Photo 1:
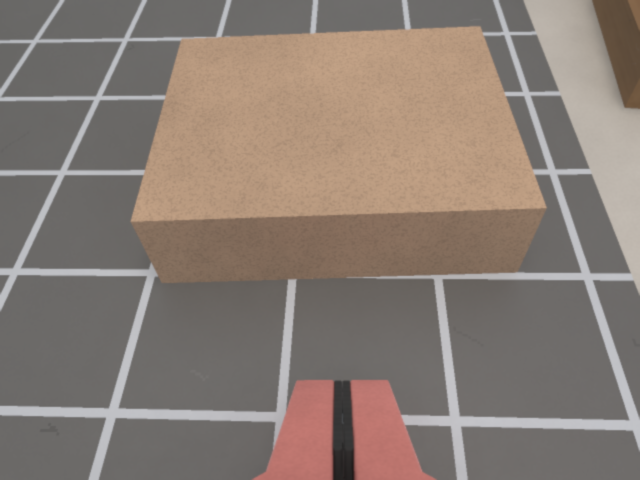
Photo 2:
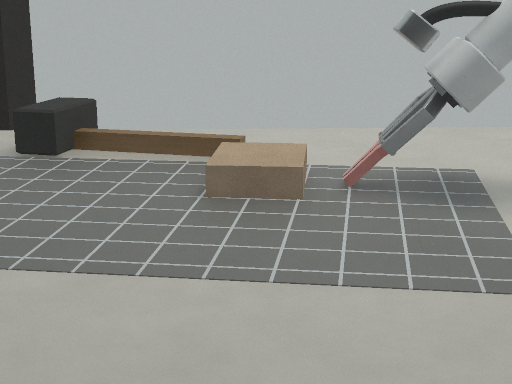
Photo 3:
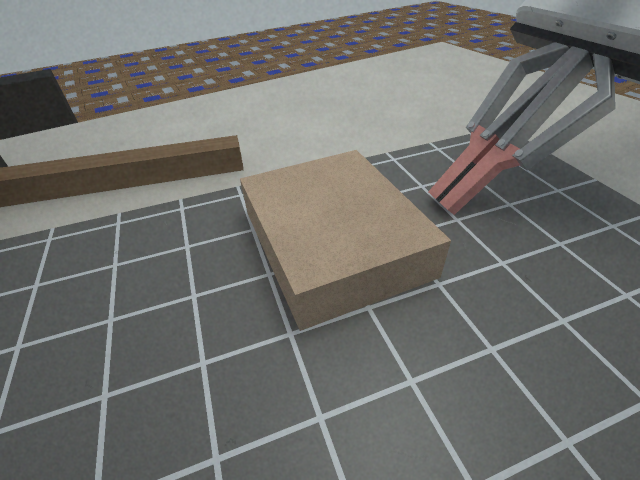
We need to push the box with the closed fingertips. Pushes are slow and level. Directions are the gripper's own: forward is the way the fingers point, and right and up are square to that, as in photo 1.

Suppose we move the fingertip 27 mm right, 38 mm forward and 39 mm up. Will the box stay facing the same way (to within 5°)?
No

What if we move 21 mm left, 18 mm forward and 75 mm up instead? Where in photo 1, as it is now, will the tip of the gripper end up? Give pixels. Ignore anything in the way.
(262, 110)

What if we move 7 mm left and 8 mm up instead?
(314, 367)

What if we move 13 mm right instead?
(392, 399)
